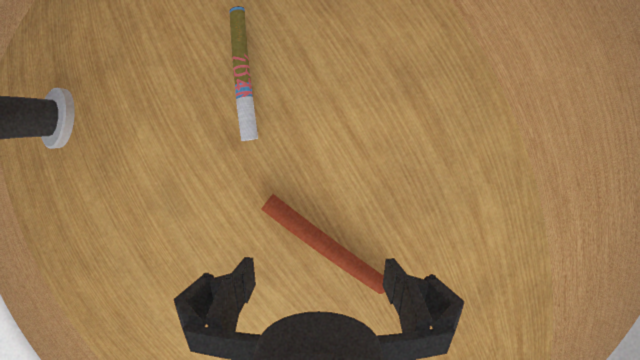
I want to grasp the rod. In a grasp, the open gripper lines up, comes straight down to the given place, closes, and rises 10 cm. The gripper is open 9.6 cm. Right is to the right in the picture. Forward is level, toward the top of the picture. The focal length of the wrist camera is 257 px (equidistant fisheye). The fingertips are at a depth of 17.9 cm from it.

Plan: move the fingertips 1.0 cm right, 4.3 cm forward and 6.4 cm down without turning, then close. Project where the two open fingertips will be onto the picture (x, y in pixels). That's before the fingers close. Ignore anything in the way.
(278, 198) and (381, 198)

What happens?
A finger hits the rod on the way in.

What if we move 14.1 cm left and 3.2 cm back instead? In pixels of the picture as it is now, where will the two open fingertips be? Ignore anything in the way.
(124, 283) and (207, 300)

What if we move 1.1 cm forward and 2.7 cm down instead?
(261, 244) and (377, 245)

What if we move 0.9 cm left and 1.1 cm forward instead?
(242, 257) and (373, 260)

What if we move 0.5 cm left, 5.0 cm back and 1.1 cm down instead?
(257, 314) and (369, 315)
